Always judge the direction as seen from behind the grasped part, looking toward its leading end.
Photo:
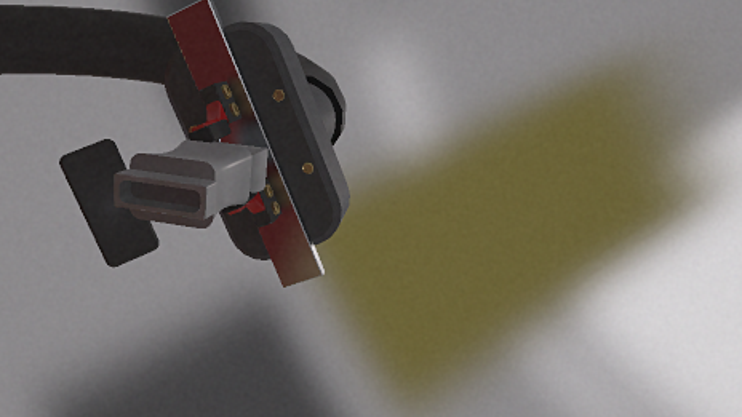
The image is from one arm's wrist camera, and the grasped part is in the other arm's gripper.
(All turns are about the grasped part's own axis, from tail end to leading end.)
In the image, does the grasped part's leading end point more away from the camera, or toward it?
Toward
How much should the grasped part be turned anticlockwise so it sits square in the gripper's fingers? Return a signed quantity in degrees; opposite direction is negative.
-28
